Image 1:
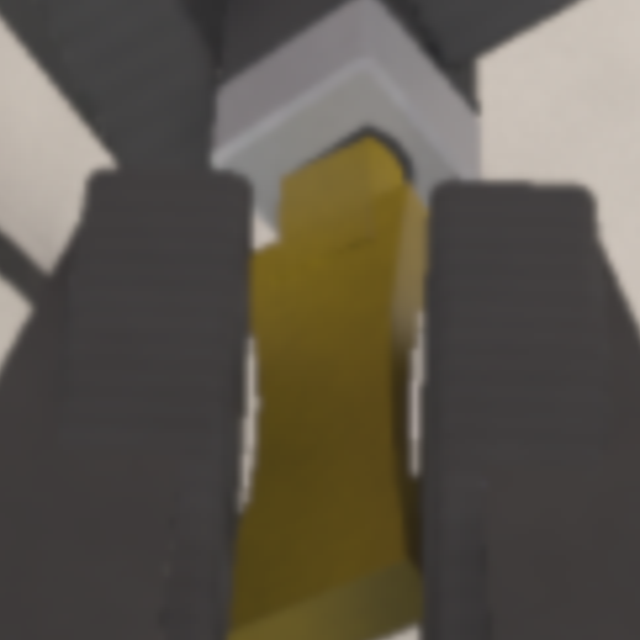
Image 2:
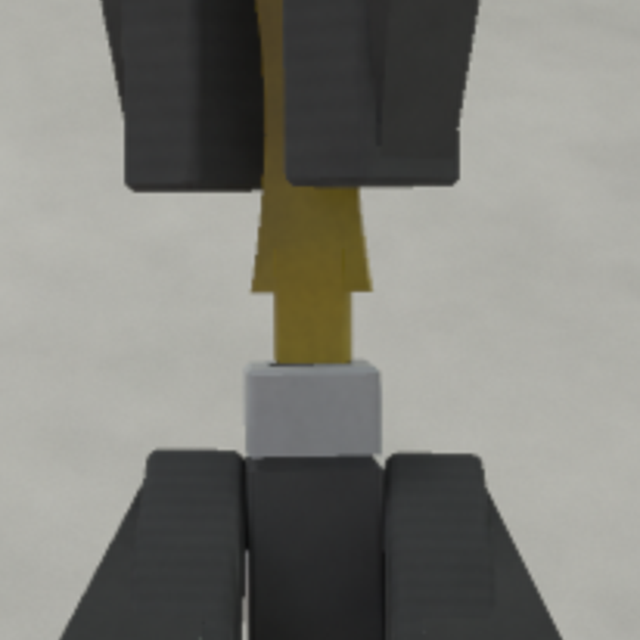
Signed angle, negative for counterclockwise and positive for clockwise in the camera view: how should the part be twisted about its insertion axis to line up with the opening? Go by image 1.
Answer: -9°

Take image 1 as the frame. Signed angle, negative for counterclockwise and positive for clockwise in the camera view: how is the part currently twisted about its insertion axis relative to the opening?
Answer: 9°

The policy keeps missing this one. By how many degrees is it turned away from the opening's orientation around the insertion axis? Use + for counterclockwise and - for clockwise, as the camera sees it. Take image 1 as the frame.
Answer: -9°
